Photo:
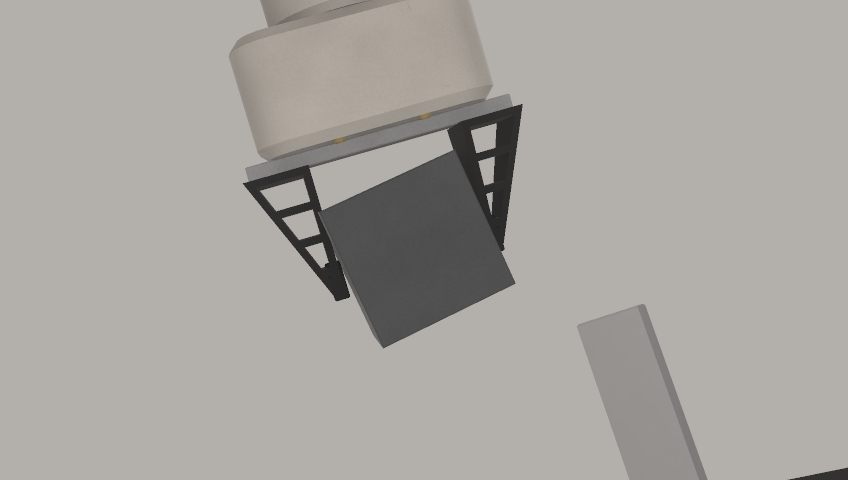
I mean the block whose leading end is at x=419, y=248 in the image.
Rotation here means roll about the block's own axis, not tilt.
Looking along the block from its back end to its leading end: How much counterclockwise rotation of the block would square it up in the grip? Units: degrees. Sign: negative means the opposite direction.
9
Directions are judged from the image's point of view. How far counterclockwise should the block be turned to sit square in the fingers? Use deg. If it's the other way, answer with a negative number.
-9
